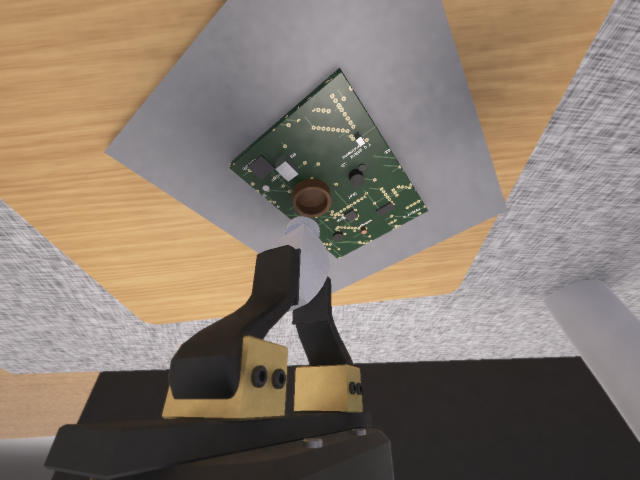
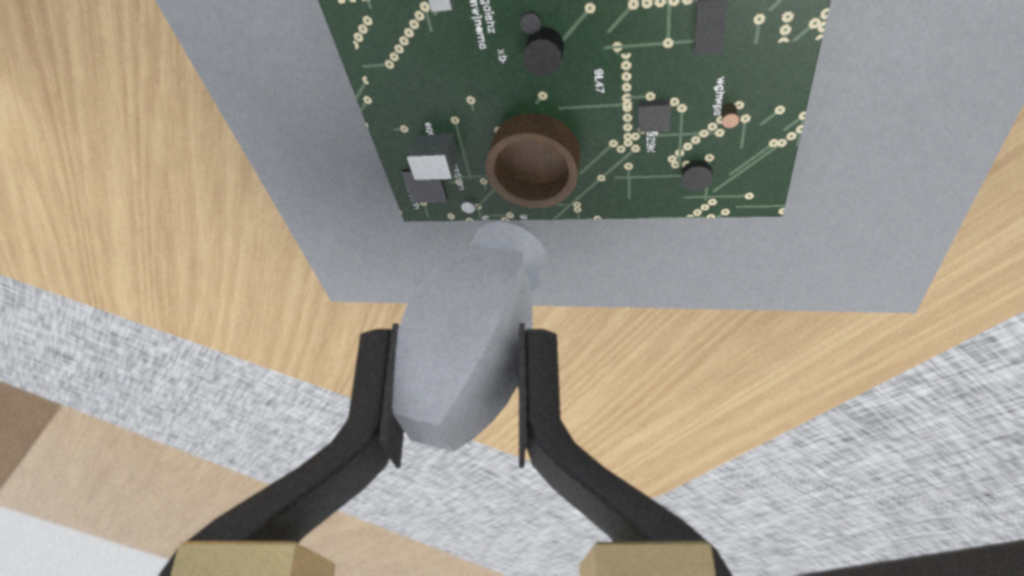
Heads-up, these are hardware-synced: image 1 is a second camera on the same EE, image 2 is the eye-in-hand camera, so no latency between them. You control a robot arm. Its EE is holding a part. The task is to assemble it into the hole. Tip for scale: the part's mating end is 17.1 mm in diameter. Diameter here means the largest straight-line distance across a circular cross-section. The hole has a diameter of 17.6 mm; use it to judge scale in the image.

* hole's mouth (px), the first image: (312, 203)
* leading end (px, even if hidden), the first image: (304, 225)
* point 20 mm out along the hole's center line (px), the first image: (314, 227)
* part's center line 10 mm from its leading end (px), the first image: (301, 237)
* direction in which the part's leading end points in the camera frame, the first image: [0.06, -0.62, 0.78]
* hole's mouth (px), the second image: (531, 172)
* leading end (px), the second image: (517, 237)
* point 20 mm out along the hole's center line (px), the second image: (518, 231)
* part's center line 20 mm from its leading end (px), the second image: (484, 305)
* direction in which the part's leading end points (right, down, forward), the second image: [0.34, -0.75, 0.57]
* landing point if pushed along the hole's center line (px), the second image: (527, 190)
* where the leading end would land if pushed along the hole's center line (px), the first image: (302, 206)
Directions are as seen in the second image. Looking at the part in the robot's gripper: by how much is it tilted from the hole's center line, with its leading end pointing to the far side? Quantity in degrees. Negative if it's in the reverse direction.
-4.9
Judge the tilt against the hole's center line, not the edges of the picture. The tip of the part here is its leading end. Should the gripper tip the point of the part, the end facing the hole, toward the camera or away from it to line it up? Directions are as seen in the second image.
Away from it
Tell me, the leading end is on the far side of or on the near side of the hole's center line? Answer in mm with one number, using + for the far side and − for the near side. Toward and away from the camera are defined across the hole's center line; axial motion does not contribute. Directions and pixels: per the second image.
5.6
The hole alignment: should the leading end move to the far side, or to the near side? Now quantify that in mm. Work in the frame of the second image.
5.6 mm to the near side
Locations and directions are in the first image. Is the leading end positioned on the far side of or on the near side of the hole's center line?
far side
